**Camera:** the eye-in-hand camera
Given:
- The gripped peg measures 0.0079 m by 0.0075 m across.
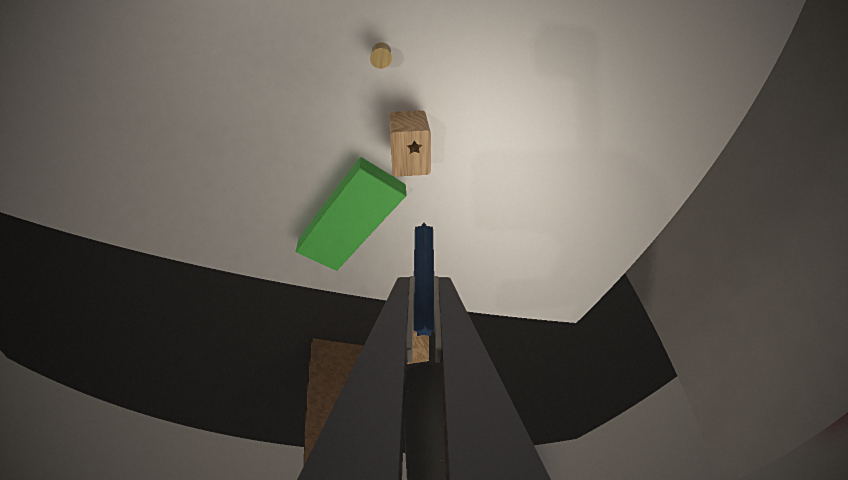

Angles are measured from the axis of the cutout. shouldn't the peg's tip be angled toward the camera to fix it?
no
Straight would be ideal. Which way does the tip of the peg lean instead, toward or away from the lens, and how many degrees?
Toward the lens, 3°
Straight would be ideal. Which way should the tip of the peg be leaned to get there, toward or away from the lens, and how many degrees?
Away from the lens, 3°
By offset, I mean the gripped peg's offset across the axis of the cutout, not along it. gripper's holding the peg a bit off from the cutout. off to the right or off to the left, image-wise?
to the left
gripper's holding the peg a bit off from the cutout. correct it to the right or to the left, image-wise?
to the right
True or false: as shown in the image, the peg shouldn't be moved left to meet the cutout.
True
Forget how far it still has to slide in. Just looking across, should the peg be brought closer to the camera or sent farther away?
farther away
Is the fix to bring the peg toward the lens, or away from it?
Away from the lens, 1.4 mm.
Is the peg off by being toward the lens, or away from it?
Toward the lens, 1.4 mm.
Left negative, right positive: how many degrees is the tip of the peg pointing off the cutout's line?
6°
